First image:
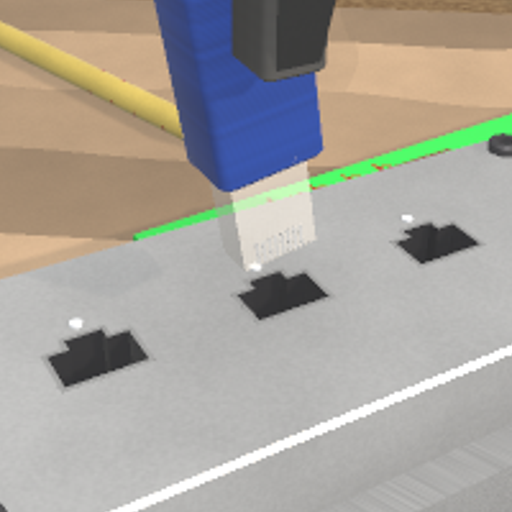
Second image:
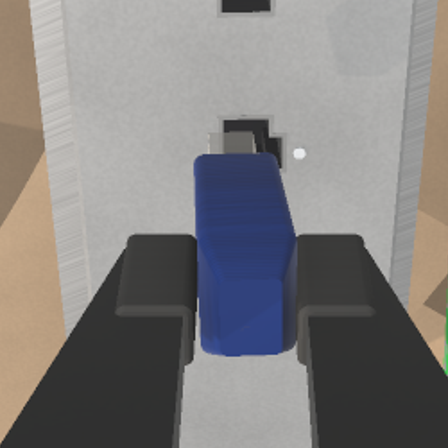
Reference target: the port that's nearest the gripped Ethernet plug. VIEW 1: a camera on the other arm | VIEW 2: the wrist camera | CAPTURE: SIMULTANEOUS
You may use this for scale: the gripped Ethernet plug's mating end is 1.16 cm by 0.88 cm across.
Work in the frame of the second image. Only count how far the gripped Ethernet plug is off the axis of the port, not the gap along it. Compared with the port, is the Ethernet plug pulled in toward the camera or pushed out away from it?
Pulled in

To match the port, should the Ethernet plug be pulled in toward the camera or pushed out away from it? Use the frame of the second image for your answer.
Pushed out

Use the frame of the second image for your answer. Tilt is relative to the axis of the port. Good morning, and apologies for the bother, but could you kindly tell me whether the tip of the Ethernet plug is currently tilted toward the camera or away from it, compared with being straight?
Away

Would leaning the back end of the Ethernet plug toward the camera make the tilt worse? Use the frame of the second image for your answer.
Yes

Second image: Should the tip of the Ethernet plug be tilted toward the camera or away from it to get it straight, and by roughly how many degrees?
Toward the camera, 9°

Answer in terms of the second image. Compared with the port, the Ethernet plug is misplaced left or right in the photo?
Left
